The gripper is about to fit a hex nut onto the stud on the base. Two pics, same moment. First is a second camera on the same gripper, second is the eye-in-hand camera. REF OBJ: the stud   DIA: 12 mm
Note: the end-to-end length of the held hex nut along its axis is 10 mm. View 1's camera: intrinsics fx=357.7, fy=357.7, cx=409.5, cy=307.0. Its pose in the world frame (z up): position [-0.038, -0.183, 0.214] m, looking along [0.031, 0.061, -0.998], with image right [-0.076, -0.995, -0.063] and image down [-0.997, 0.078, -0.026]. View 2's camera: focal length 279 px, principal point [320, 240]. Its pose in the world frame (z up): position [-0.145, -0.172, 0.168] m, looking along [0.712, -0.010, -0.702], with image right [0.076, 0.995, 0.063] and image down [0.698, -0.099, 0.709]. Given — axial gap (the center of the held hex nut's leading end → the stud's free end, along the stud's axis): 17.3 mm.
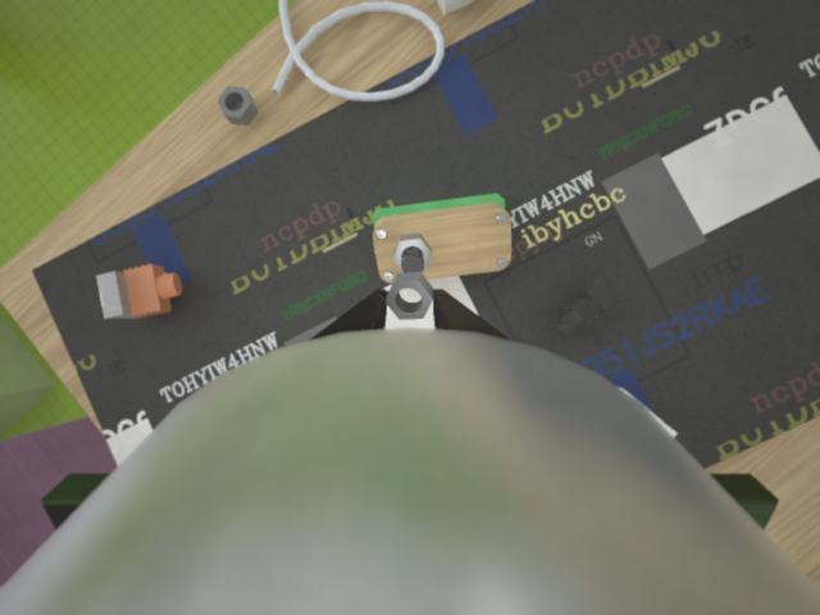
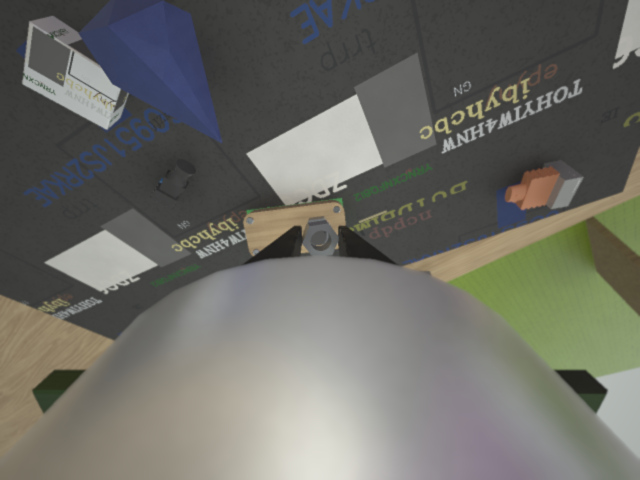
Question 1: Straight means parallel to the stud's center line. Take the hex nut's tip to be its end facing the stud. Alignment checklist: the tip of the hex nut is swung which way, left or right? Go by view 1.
right
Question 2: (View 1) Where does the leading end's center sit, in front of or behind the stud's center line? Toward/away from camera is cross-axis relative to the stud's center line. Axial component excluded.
behind
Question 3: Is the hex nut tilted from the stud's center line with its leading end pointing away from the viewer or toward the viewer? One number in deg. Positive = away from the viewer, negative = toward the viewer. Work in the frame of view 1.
0
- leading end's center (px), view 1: [411, 291]
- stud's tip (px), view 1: [412, 266]
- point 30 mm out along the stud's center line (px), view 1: [413, 292]
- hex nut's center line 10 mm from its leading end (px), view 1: [408, 300]
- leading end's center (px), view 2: [318, 236]
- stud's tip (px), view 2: [317, 237]
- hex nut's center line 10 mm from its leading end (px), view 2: [321, 240]
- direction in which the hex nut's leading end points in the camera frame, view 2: [-0.14, -0.27, 0.95]
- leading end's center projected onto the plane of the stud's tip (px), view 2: [318, 229]
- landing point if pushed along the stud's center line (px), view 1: [411, 276]
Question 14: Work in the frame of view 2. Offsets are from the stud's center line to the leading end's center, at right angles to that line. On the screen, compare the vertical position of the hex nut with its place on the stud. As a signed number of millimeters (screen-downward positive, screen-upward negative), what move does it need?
+5 mm
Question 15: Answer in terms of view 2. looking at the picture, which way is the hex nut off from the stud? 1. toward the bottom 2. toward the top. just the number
2
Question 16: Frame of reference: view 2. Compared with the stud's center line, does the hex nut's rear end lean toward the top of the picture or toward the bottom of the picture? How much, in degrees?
0°
